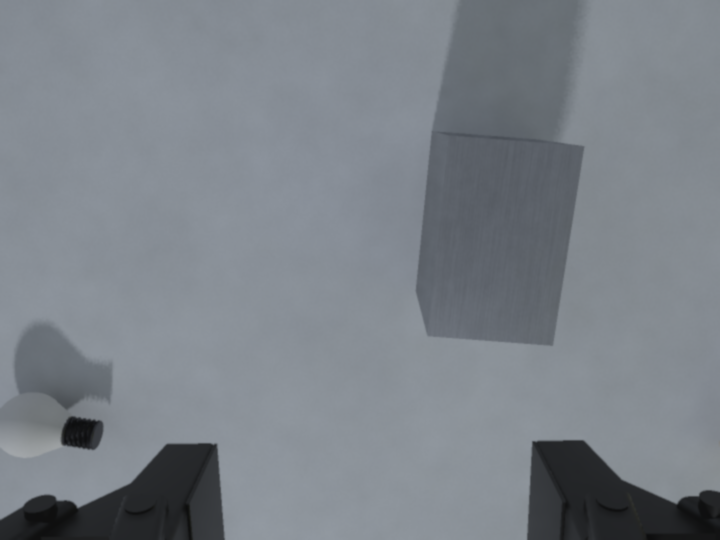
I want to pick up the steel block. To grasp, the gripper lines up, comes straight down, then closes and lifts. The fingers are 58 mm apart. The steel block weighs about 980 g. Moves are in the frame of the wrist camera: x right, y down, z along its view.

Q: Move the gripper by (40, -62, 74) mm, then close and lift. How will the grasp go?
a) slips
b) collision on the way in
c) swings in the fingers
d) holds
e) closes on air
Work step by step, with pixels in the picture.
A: Open fingertips: (406, 211) and (596, 208)
Their height above the table: 46 mm
Way in: clear.
The fingers overlap it by 6 mm from their tips.
Width at the pads: 41 mm
Once gripped, the pads press on it head-on.
Weight: about 980 g
Center of mass: (487, 229), 9 mm horizontally from the middle of where it's gripped
The pads can hold that.
Answer: d

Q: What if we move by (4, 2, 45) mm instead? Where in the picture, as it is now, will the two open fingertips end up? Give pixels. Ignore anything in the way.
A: (274, 444) and (497, 442)

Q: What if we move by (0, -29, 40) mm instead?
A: (256, 327) and (486, 324)
